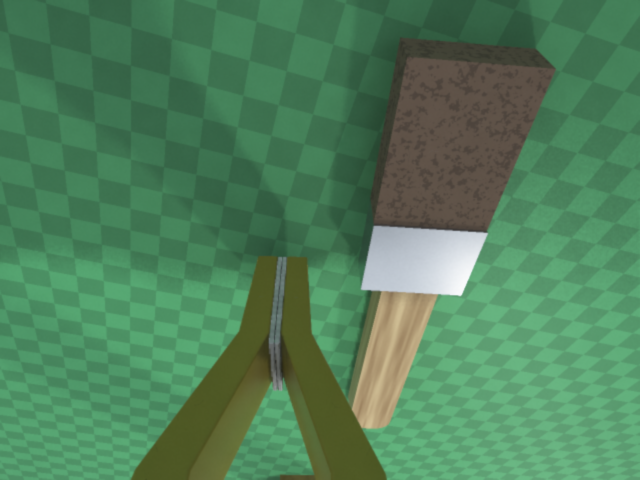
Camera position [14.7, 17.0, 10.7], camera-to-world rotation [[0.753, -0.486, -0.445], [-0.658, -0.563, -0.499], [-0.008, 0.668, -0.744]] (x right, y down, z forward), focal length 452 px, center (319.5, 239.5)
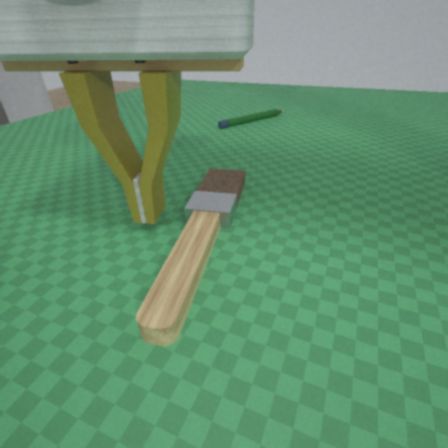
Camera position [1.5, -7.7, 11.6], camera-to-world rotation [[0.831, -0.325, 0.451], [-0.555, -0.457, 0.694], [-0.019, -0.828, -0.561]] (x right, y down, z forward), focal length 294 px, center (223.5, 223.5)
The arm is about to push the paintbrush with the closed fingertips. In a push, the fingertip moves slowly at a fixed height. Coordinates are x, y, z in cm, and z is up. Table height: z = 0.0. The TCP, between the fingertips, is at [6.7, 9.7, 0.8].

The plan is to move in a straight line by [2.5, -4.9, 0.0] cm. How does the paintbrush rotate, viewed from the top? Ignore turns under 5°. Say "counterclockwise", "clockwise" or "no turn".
counterclockwise

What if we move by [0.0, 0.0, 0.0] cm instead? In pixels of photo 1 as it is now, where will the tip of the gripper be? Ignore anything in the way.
[284, 281]

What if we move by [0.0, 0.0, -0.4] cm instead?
[284, 272]

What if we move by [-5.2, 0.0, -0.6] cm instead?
[186, 331]

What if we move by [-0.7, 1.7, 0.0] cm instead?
[228, 264]

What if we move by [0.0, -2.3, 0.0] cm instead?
[329, 316]

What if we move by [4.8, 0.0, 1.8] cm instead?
[418, 249]

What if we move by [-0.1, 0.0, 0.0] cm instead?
[282, 283]
